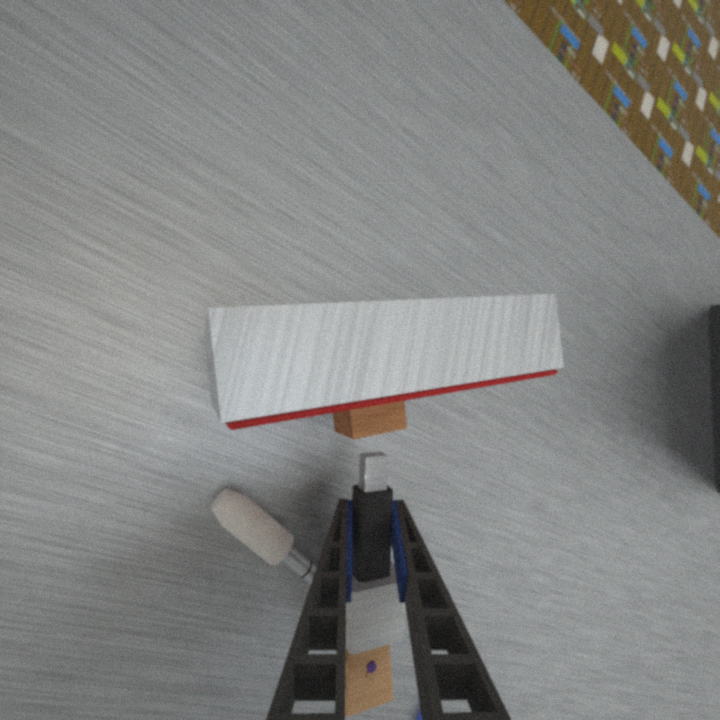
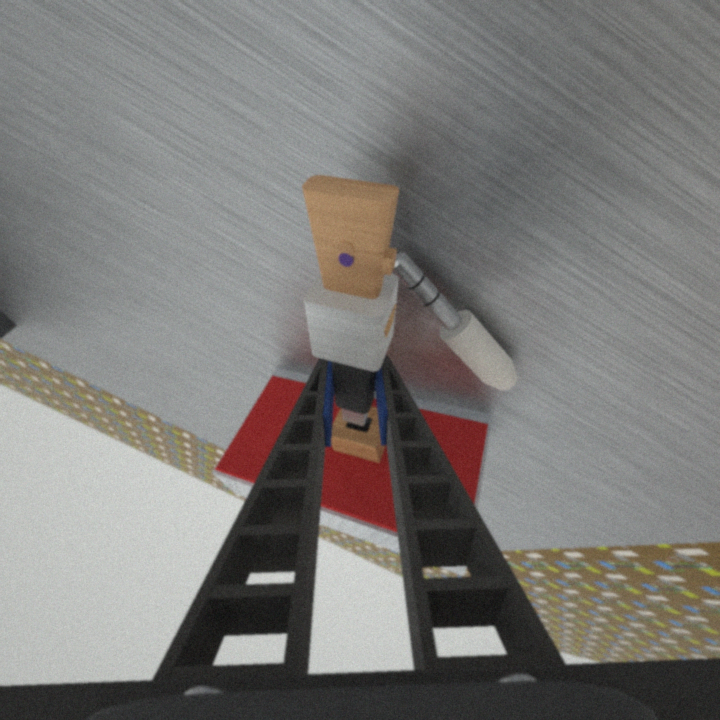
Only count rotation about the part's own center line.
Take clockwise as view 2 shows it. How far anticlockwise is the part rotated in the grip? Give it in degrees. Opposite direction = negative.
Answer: -20

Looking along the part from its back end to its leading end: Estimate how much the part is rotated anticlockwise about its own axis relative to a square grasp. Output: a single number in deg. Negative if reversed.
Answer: -20

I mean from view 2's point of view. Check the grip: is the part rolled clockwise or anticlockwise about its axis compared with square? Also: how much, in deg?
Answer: 20° clockwise
